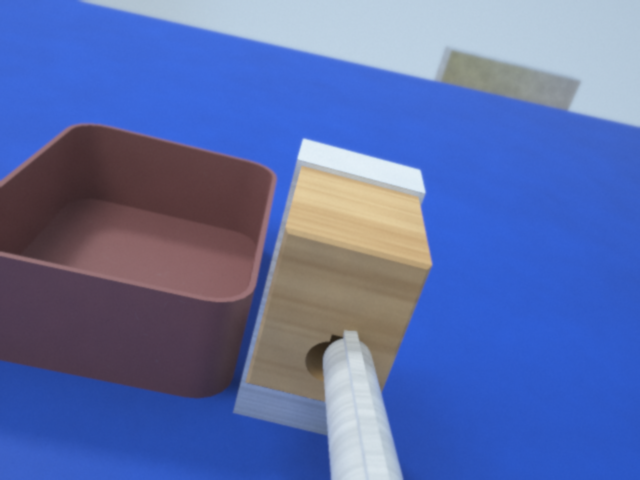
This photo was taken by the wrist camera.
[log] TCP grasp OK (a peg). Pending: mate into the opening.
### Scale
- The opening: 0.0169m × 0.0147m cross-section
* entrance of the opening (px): [330, 362]
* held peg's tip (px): [347, 361]
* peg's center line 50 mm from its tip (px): [365, 469]
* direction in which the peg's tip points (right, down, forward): [-0.03, -0.25, 0.97]
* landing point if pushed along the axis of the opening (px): [347, 356]
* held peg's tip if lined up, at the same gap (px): [330, 367]
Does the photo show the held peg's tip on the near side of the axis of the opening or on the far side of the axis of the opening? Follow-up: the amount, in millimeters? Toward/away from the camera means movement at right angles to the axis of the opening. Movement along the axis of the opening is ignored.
near side, 3 mm
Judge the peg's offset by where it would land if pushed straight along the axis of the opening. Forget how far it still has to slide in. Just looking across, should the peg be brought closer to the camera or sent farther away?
farther away
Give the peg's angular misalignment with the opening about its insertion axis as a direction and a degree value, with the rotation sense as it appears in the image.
anticlockwise 10 deg
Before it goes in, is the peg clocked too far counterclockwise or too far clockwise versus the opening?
counterclockwise
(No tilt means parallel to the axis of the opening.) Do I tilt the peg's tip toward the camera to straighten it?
Yes.
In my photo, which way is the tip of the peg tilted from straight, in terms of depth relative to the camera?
Away from the camera
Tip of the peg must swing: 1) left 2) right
2
